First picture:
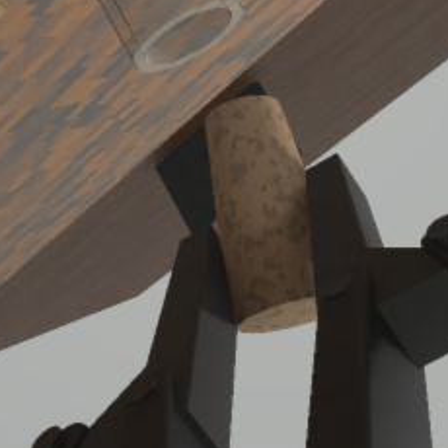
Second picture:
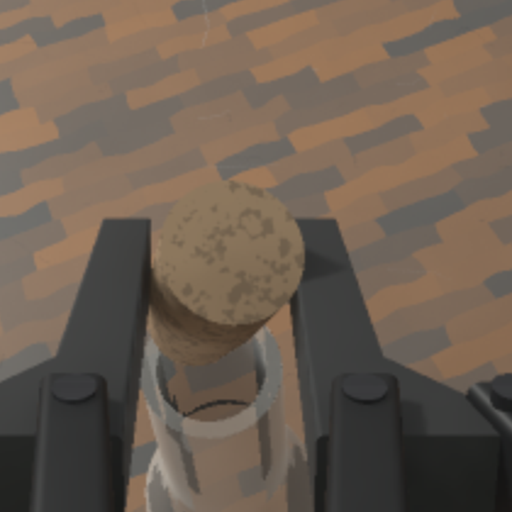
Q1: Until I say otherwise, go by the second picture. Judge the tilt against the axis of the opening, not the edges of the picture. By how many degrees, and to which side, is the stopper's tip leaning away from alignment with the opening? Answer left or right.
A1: 10 degrees, left
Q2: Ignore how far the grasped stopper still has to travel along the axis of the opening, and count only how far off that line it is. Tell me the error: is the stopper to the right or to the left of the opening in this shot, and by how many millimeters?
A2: To the left, 1.4 millimeters
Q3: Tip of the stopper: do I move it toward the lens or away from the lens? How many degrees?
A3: Toward the lens, 16°
